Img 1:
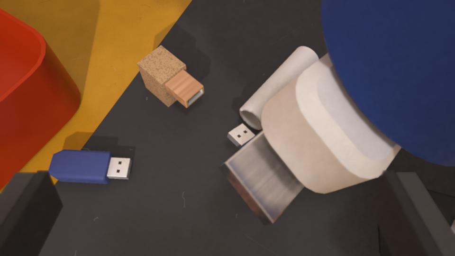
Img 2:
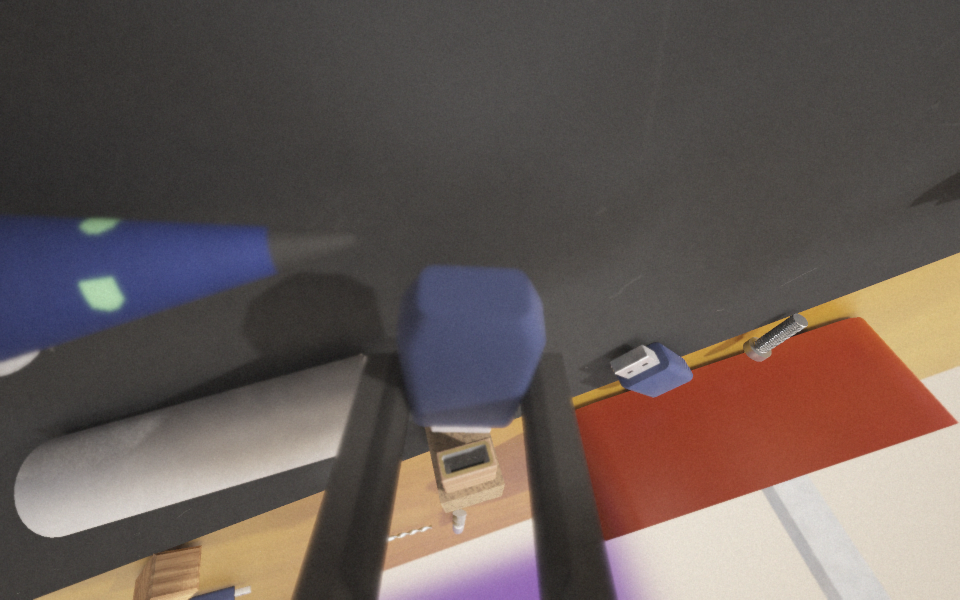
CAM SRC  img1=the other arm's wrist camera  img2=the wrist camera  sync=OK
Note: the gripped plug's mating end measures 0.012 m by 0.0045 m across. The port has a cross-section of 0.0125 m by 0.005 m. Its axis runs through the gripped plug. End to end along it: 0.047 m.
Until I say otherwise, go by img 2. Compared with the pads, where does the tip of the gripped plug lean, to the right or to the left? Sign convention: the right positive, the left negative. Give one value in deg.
-4
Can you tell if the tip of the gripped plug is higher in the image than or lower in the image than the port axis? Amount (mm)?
0 mm
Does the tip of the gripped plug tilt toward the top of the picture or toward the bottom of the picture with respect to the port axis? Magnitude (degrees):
Down, 1 degree
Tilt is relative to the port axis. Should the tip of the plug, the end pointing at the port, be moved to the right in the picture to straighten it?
Yes
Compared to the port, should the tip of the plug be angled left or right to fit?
Right.
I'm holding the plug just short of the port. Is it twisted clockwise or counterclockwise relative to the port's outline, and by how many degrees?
Clockwise, 16 degrees.
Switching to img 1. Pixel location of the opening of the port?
(195, 97)
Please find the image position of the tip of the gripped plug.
(234, 129)
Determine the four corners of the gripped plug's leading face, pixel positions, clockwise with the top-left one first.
(228, 132), (242, 122), (240, 127), (226, 136)
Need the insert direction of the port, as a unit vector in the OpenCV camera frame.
[-0.73, -0.61, 0.31]
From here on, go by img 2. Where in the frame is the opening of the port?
(466, 459)
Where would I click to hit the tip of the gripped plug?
(461, 421)
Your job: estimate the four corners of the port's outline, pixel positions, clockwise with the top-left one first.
(441, 456), (485, 443), (490, 461), (446, 474)
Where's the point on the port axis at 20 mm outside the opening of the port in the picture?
(463, 439)
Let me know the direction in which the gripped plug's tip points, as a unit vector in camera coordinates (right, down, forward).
[-0.07, 0.57, 0.82]
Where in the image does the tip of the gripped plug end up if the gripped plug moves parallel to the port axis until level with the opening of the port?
(465, 458)
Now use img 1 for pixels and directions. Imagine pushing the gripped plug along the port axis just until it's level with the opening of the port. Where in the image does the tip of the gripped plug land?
(195, 97)
